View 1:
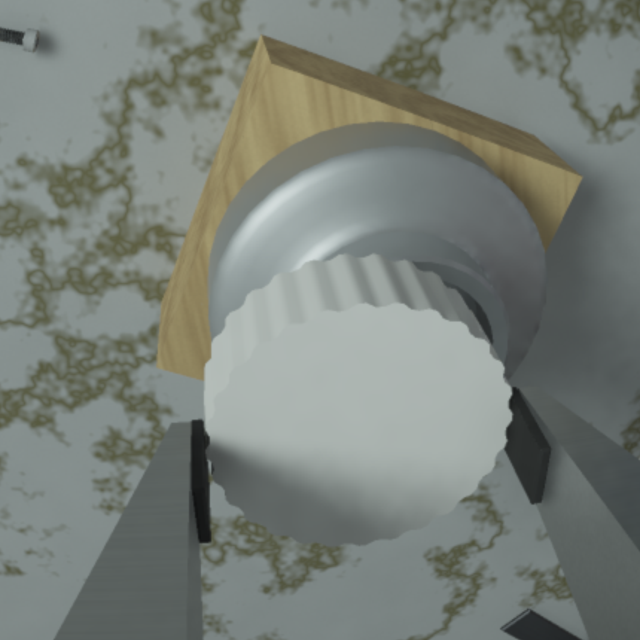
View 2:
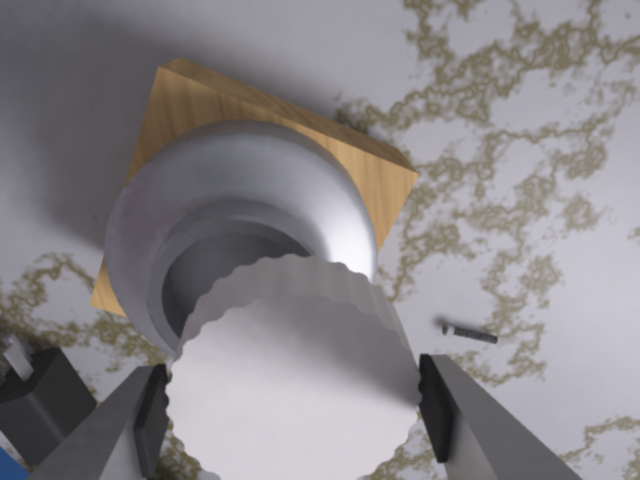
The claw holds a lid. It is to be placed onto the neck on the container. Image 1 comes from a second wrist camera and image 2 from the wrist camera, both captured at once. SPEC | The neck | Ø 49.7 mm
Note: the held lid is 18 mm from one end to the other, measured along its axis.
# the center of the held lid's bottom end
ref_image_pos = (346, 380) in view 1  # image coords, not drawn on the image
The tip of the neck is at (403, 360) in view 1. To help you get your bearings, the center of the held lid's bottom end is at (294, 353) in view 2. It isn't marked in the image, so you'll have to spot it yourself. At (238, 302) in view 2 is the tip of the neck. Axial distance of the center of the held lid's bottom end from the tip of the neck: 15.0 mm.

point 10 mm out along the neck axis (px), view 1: (413, 386)
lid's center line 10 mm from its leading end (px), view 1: (355, 410)
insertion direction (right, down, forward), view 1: [-0.08, -0.33, 0.94]
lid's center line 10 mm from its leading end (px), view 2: (295, 380)
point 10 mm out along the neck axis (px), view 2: (235, 322)
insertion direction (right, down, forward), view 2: [-0.06, -0.40, 0.91]
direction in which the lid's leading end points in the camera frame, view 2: [-0.06, -0.40, 0.91]
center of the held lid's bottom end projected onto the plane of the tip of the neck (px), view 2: (293, 320)
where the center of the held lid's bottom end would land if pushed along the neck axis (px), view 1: (335, 340)
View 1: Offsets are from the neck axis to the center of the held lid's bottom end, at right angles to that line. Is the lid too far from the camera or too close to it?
Too close to the camera, by 10 mm.
